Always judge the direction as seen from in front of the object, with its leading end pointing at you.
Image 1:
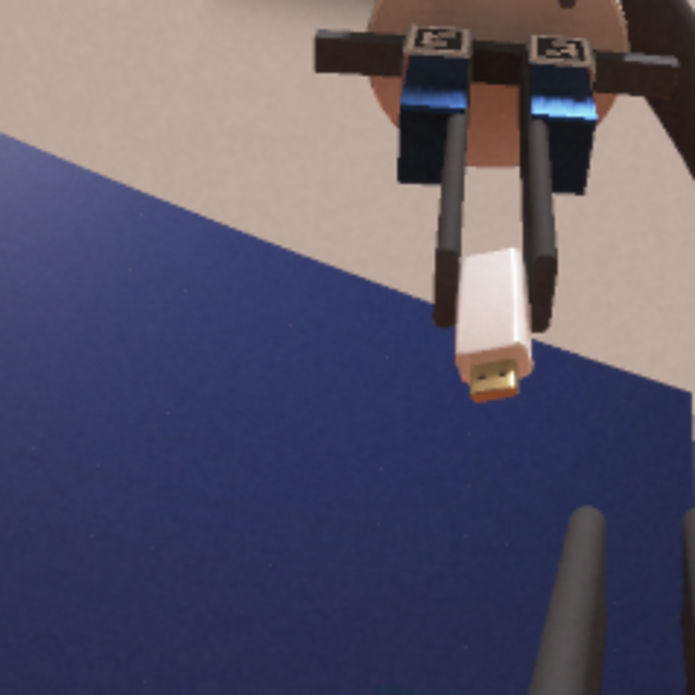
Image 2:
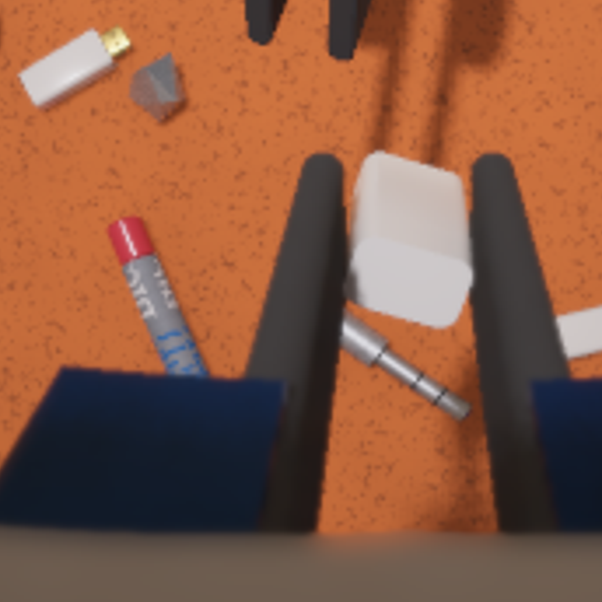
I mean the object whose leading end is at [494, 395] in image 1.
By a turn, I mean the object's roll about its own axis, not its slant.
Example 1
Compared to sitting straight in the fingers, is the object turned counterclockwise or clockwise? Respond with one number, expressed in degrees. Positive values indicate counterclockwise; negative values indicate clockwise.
17.7

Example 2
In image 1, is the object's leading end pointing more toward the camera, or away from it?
toward

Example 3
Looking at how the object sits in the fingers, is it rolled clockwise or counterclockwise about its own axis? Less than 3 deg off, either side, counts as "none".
counterclockwise
